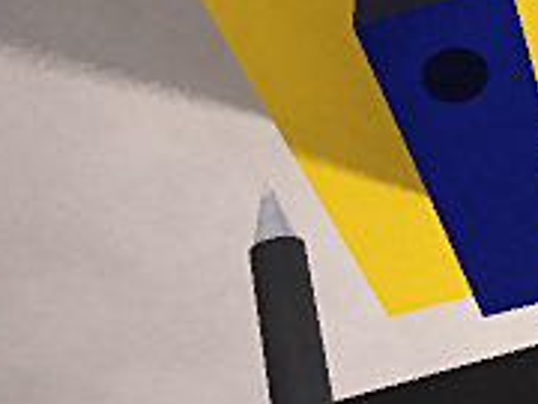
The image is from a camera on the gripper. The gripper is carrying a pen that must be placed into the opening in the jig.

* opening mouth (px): (455, 76)
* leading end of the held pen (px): (266, 182)
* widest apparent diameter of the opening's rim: 69 px
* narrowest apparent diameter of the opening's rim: 56 px
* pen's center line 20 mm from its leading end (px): (286, 304)
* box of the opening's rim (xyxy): [420, 47, 488, 103]
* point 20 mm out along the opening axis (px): (466, 164)
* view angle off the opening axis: 35°
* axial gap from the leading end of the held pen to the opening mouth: 5 mm
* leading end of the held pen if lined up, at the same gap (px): (457, 95)
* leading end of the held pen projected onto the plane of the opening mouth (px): (269, 160)
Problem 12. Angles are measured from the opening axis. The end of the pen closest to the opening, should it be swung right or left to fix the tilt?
It should be swung right.
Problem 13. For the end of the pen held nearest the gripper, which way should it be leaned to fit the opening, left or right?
left
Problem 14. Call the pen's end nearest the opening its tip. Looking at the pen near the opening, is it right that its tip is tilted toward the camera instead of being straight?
Yes
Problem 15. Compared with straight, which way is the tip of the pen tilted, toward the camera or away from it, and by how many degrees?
Toward the camera, 19°
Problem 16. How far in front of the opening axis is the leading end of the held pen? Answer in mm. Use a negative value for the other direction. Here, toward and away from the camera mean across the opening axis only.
-18
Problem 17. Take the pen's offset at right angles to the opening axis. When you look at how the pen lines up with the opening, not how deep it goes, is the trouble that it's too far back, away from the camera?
Yes
